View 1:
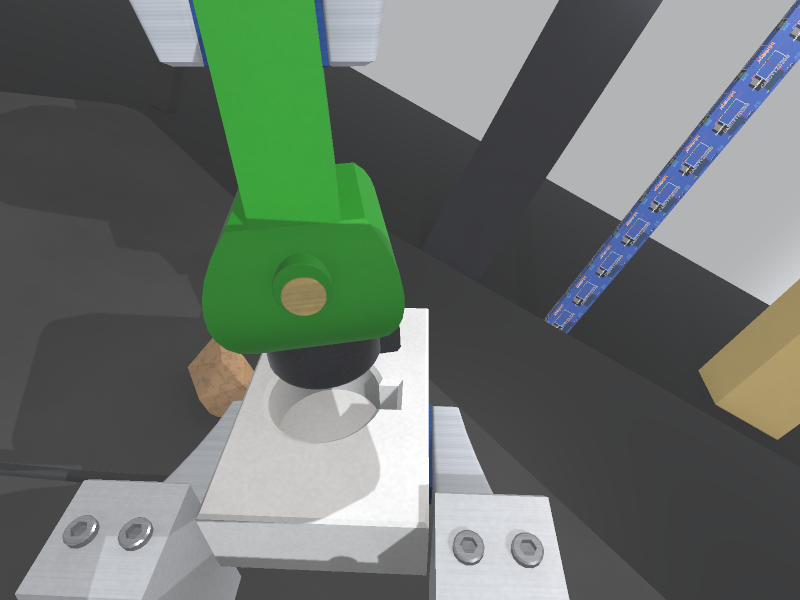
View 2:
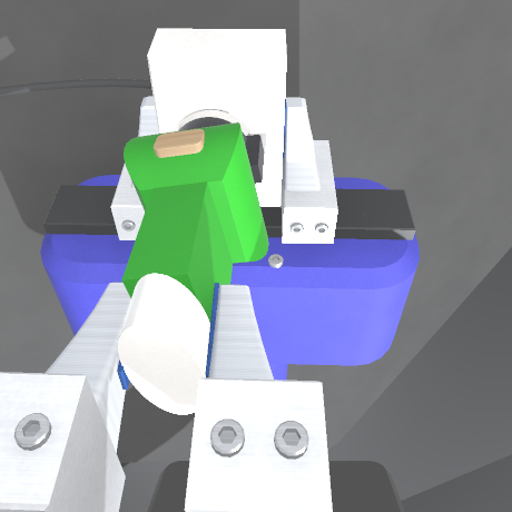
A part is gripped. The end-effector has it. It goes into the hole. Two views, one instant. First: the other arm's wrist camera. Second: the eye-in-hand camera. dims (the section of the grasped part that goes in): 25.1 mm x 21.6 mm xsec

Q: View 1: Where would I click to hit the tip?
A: (326, 351)

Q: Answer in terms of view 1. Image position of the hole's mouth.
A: (324, 392)

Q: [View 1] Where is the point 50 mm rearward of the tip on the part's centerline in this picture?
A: (276, 66)

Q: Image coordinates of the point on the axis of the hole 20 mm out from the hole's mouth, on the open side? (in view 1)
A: (311, 313)

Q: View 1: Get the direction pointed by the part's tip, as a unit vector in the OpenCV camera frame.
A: [0.05, 0.83, 0.56]

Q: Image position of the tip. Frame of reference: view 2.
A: (212, 148)

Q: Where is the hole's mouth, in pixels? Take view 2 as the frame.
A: (213, 143)

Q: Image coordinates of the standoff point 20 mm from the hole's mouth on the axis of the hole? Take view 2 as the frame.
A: (206, 188)

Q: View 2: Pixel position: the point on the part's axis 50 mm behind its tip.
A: (182, 287)

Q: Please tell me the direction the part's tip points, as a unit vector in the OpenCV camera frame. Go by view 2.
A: [0.07, -0.60, 0.79]

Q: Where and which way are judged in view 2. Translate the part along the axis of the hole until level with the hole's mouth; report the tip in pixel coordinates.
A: (214, 133)

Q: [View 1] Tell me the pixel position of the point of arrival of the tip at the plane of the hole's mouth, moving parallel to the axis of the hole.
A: (330, 378)

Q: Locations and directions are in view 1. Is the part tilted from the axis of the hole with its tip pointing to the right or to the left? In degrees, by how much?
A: Right, 1°

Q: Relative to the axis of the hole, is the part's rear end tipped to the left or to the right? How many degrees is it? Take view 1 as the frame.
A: Left, 1°

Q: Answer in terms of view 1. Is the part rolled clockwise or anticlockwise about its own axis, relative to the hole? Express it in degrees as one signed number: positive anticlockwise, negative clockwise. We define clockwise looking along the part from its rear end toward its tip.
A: 11

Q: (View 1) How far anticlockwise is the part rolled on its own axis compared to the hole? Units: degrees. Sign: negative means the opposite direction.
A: 11

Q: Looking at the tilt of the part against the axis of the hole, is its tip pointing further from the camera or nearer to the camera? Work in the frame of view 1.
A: Nearer

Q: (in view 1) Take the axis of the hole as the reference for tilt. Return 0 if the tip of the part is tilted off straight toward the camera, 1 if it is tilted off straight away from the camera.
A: 0

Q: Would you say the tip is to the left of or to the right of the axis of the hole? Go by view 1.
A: Right

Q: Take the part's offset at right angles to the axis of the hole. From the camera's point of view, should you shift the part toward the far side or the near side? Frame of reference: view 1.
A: The near side
